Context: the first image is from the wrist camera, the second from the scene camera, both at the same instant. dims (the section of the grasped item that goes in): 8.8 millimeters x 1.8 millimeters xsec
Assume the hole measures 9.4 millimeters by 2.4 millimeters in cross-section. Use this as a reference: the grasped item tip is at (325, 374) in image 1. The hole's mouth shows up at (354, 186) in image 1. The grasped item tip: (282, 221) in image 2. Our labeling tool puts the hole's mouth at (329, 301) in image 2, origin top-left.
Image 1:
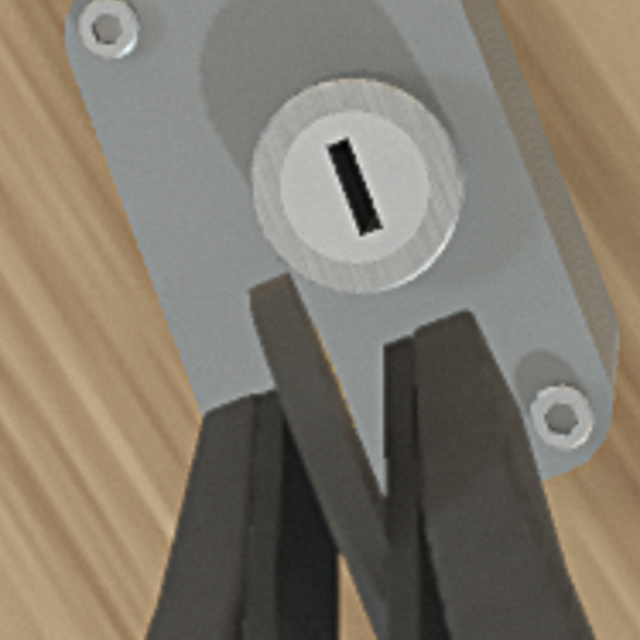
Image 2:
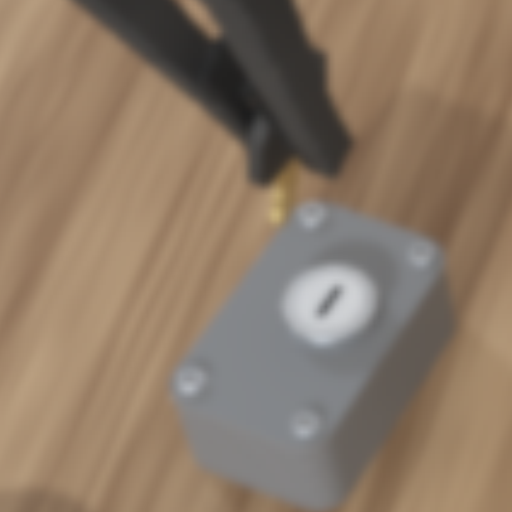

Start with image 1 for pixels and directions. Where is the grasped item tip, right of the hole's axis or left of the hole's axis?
Right
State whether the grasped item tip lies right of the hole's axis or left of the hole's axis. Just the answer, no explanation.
Right
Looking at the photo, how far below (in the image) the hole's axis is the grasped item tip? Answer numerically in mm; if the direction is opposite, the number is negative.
7.8
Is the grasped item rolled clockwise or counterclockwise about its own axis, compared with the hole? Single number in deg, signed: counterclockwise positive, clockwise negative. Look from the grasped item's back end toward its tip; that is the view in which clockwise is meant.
2
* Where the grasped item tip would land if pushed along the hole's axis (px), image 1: (384, 267)
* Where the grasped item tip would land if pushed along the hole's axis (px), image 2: (310, 328)
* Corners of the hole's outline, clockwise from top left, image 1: (325, 145), (348, 137), (383, 228), (360, 236)
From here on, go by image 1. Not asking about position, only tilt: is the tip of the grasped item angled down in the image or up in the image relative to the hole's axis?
Down
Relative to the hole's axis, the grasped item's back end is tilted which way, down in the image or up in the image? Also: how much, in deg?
Up, 5 deg
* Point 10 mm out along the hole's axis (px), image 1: (339, 207)
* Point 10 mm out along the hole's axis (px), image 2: (322, 274)
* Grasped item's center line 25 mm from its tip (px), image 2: (286, 153)
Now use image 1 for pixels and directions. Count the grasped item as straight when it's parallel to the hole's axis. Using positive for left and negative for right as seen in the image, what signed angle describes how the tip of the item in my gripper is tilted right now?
11°
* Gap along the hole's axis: 38.4 mm
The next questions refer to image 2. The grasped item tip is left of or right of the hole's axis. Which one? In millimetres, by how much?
Left, 5.6 mm
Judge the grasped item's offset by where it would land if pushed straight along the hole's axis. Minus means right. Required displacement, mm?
-5.6 mm
